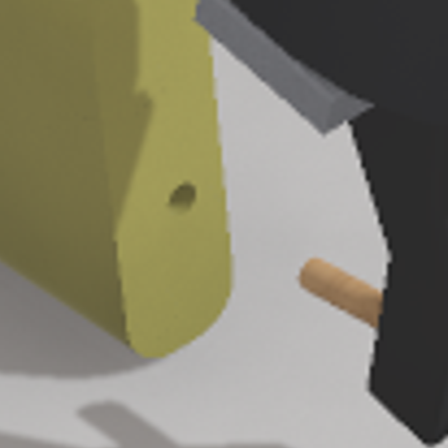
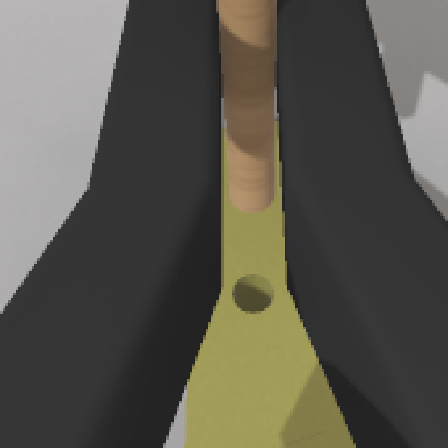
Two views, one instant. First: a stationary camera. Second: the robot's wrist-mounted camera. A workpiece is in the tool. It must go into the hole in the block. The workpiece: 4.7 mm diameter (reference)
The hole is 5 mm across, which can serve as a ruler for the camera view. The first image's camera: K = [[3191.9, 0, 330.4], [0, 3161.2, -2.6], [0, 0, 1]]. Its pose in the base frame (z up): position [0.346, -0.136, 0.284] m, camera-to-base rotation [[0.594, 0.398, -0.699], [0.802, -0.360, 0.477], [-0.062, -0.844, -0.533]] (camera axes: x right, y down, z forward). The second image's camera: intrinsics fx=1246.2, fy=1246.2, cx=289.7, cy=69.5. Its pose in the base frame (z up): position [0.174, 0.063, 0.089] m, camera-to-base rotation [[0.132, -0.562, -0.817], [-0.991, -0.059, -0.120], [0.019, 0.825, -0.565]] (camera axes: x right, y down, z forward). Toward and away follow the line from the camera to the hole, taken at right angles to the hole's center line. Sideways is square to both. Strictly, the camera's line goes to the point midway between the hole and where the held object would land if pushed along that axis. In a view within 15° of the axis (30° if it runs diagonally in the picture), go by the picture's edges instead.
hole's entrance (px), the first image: (182, 199)
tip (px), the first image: (311, 273)
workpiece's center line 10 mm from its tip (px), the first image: (363, 301)
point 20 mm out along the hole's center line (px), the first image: (278, 258)
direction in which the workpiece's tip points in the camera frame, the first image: [-0.68, -0.32, 0.66]
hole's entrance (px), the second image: (253, 293)
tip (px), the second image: (252, 192)
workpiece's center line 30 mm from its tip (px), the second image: (247, 30)
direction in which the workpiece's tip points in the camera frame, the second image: [-0.01, 0.53, 0.85]
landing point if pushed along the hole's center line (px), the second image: (252, 299)
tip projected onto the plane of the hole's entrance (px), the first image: (182, 195)
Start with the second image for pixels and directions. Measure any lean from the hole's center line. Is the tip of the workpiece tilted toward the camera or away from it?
away
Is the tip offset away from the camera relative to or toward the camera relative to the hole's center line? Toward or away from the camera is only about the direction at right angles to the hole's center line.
toward
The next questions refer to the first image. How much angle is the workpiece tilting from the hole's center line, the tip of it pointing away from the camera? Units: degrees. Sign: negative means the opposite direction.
1
